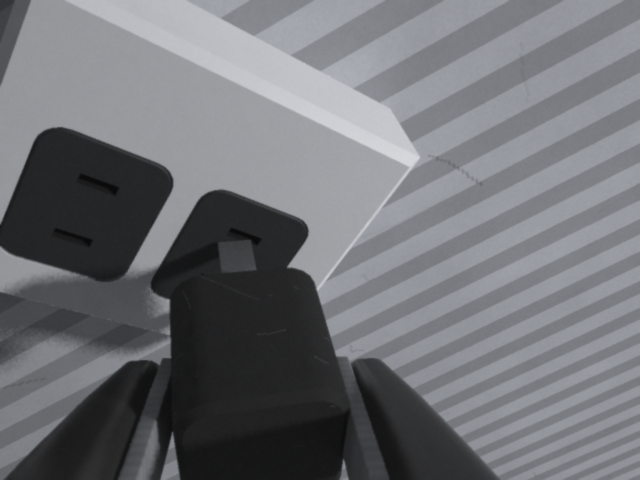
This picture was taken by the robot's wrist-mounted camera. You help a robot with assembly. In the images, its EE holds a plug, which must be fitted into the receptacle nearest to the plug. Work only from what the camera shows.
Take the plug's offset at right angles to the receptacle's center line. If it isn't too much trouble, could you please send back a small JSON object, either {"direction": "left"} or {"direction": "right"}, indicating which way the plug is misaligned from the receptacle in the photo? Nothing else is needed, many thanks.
{"direction": "right"}

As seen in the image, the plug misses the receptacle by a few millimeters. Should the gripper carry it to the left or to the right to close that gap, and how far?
To the left, 0.9 mm

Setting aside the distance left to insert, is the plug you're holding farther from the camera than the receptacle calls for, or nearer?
Farther

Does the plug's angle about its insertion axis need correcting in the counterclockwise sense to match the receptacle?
No.

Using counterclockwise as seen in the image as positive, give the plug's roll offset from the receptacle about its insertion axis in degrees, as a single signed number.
29

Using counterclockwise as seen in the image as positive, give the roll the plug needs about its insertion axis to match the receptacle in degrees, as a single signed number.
-29
